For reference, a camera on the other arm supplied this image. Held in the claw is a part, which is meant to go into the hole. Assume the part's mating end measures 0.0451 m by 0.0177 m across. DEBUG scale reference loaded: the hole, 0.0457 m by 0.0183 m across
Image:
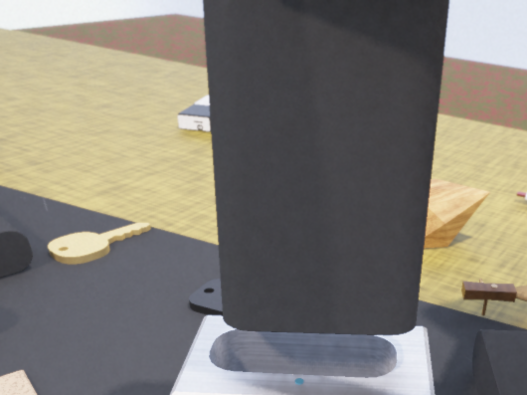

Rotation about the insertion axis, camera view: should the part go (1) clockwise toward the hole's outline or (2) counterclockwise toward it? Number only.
1
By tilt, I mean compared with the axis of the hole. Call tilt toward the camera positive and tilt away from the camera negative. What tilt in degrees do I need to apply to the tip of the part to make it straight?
-7.5°
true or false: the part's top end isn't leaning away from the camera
false
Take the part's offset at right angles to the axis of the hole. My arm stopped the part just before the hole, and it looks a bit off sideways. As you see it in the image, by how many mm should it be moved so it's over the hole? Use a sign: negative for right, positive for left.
+4.0 mm
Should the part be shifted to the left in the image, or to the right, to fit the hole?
It should be shifted to the left.
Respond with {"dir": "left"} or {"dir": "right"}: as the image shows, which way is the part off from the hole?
{"dir": "right"}
